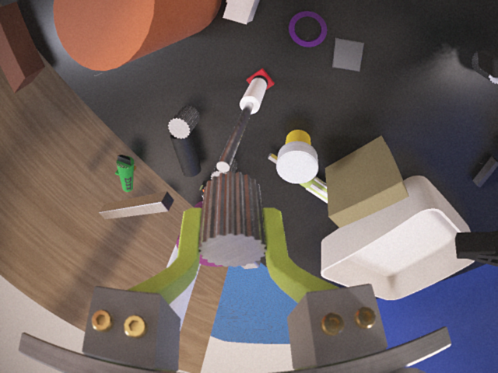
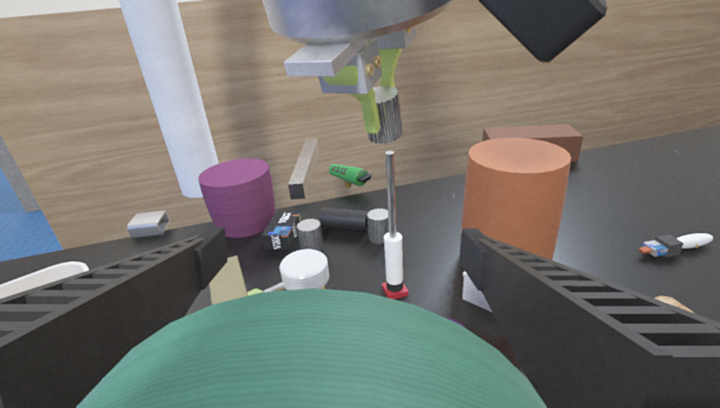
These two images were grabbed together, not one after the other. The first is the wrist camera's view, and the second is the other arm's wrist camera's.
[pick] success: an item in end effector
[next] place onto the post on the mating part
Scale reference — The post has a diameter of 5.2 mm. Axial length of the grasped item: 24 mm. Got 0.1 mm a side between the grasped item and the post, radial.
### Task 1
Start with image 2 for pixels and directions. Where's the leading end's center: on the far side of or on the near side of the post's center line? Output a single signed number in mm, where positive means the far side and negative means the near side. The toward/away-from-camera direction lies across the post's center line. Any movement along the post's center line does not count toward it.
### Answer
-7
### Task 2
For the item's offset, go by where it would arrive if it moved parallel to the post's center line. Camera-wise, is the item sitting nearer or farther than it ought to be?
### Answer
nearer
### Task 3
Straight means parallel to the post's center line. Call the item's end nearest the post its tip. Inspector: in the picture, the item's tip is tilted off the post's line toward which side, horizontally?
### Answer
Right
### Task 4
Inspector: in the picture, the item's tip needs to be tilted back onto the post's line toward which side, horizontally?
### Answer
Left
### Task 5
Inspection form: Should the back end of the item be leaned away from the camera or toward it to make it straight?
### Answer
The back end should be leaned 12° away from the camera.
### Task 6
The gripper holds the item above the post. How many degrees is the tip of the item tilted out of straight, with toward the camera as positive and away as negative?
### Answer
-12°
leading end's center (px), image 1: [232, 192]
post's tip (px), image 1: [222, 167]
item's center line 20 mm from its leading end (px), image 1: [232, 241]
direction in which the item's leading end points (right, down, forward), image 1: [-0.05, -0.71, 0.70]
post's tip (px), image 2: [389, 152]
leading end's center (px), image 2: [385, 134]
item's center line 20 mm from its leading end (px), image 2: [380, 100]
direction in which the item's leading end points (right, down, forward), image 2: [0.19, 0.74, 0.65]
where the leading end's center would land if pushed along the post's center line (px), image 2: [386, 157]
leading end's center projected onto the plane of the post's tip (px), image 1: [240, 168]
